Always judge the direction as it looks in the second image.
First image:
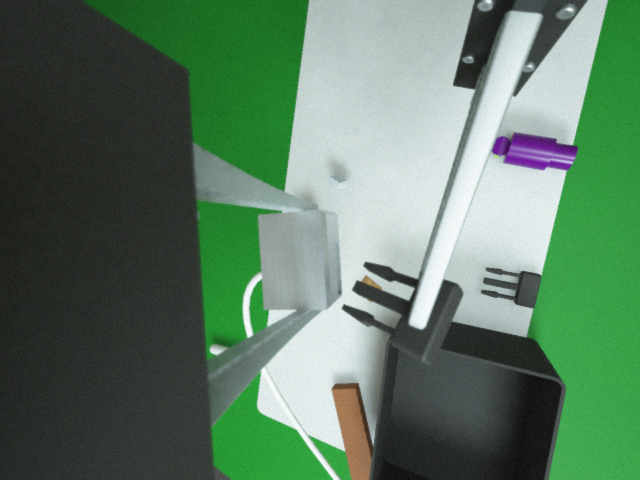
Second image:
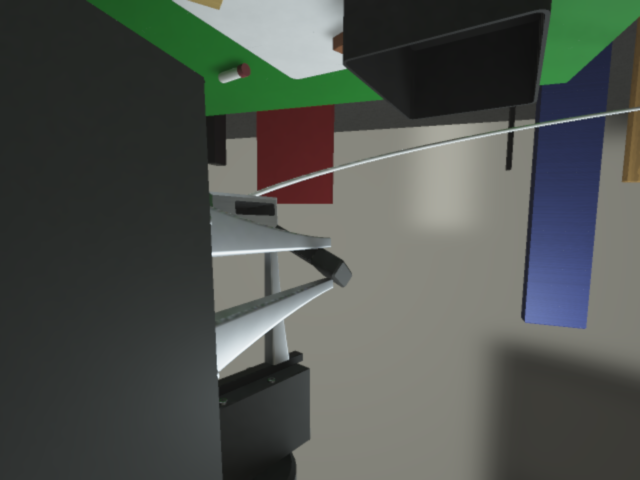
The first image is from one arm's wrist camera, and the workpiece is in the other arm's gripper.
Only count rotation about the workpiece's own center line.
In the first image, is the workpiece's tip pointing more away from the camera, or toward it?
away

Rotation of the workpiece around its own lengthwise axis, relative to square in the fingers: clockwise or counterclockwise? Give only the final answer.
clockwise

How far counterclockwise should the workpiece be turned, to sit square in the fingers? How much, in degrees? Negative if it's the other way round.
22

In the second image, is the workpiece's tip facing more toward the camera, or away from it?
away
